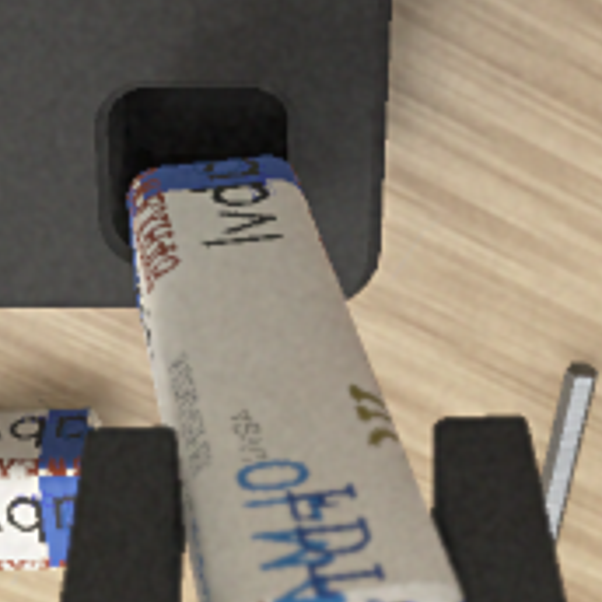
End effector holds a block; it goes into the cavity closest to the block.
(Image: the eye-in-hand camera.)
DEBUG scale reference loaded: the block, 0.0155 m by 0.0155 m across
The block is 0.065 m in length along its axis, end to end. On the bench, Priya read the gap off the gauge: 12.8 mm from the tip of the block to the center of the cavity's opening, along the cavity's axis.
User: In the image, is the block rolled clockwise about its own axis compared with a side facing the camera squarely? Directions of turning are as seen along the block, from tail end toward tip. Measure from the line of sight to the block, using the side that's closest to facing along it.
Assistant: Yes
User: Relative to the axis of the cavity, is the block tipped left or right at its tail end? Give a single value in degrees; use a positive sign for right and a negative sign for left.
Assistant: 9
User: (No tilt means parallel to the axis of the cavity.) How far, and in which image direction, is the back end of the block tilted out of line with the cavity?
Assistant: 9° to the right
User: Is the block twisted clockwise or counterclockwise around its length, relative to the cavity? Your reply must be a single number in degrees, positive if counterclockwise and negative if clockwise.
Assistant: 2
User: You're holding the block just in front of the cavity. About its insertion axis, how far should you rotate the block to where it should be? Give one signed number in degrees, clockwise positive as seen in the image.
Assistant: +2°
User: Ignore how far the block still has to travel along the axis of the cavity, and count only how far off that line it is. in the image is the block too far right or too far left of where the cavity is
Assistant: too far right
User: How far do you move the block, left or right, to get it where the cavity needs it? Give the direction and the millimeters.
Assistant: 1.9 mm left
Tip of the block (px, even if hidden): x=214, y=235
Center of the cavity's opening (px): x=198, y=176
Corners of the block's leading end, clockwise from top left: x=134, y=174, x=286, y=158, x=290, y=292, x=145, y=309
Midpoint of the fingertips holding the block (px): x=306, y=473
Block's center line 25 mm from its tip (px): x=254, y=372
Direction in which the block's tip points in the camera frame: [-0.13, -0.55, 0.82]
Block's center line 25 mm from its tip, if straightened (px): x=206, y=373
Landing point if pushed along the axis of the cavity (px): x=217, y=176
